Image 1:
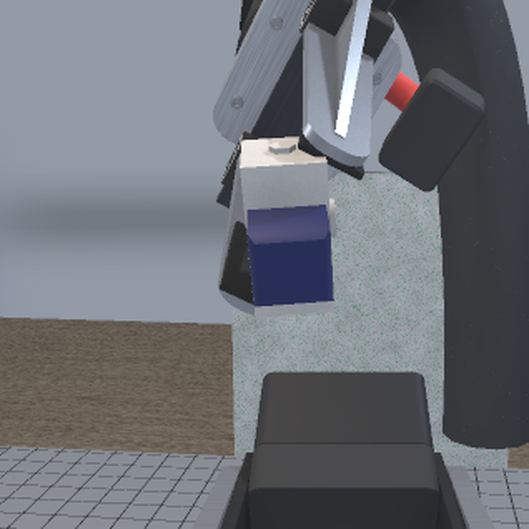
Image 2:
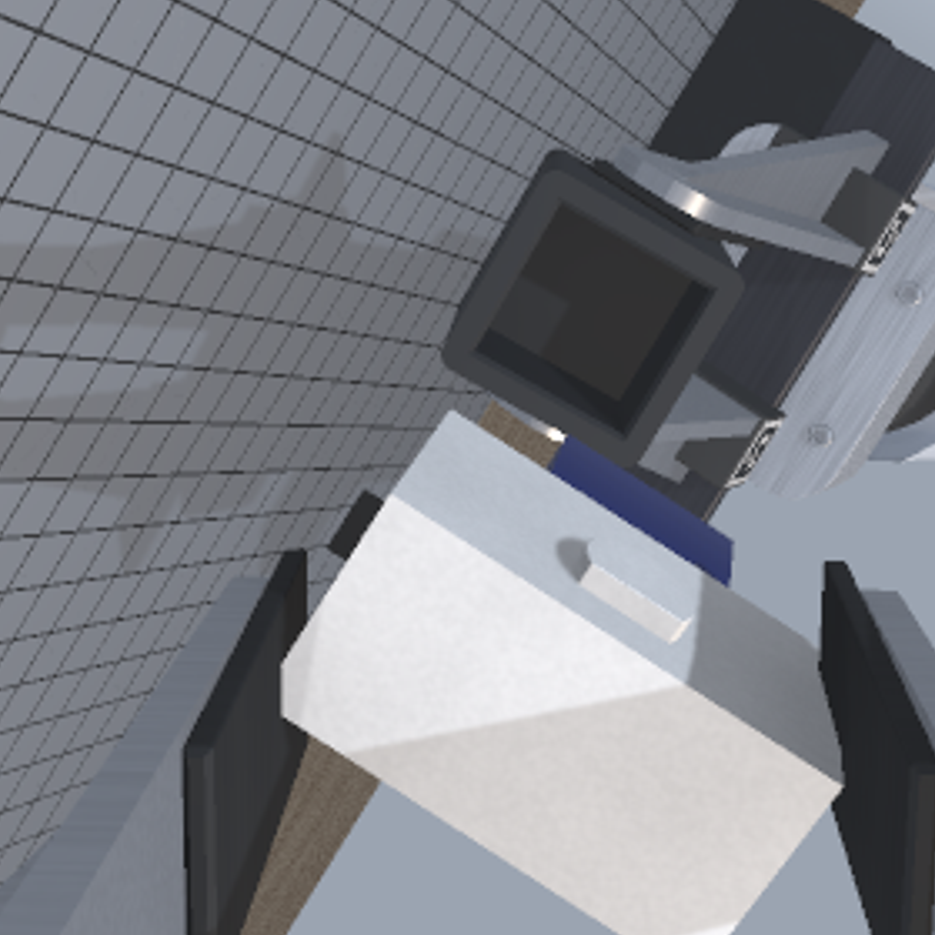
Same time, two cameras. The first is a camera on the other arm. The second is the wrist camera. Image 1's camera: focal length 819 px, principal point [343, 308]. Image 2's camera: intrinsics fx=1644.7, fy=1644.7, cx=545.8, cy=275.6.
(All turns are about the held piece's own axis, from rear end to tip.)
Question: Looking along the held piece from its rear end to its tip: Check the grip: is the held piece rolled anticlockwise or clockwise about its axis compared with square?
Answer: Clockwise
